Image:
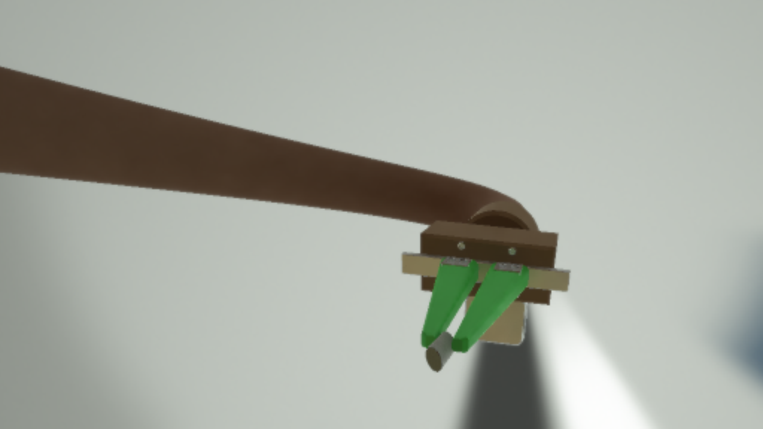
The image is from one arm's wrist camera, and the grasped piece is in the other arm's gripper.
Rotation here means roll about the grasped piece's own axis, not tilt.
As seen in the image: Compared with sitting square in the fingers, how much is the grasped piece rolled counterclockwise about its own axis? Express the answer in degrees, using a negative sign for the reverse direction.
24

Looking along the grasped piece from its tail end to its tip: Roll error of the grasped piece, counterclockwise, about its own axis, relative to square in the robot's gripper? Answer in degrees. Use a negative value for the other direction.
-24

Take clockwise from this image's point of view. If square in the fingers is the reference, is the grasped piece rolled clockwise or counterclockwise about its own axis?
Counterclockwise

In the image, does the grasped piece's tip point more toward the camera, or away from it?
Toward
